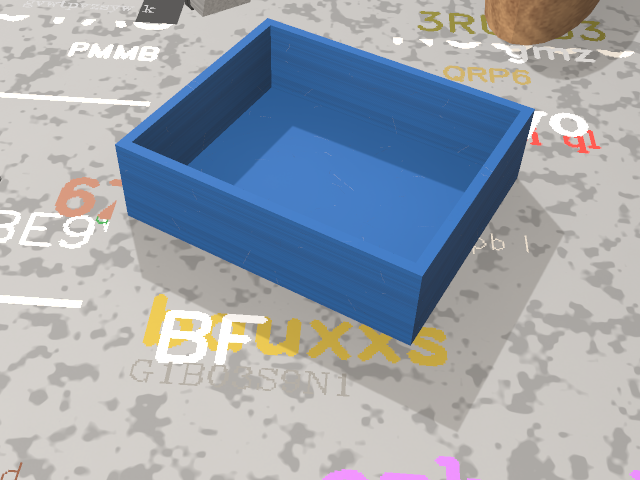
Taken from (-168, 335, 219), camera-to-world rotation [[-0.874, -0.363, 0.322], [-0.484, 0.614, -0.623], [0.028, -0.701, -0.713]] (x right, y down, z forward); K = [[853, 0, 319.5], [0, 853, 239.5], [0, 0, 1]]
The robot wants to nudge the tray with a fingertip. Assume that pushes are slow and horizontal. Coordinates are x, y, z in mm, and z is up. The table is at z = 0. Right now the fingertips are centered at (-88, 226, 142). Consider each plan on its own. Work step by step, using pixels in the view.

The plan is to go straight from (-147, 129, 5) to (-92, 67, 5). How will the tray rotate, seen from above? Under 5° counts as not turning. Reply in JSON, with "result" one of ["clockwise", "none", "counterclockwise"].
Center of mass: (330, 173)
Path: (544, 287) to (462, 136)
Looking along the push, its line passes 60 mm right of the center of mass.
Pushing on the right turns it counterclockwise.
Answer: {"result": "counterclockwise"}

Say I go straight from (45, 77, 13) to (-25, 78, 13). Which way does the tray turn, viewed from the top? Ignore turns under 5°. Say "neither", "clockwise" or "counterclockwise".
Center of mass: (330, 173)
Path: (169, 33) to (305, 82)
Looking along the push, its line passes 42 mm left of the center of mass.
Pushing on the left turns it clockwise.
Answer: clockwise

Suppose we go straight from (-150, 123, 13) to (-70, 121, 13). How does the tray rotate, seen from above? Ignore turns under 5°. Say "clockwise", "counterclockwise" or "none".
Center of mass: (330, 173)
Path: (563, 262) to (355, 178)
The line of the push goes through the center of mass.
That leaves almost no lever to turn it.
Answer: none

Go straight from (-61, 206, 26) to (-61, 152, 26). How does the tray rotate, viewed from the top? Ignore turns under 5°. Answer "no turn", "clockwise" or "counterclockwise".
Center of mass: (330, 173)
Path: (198, 297) to (290, 190)
The line of the push goes through the center of mass.
That leaves almost no lever to turn it.
Answer: no turn
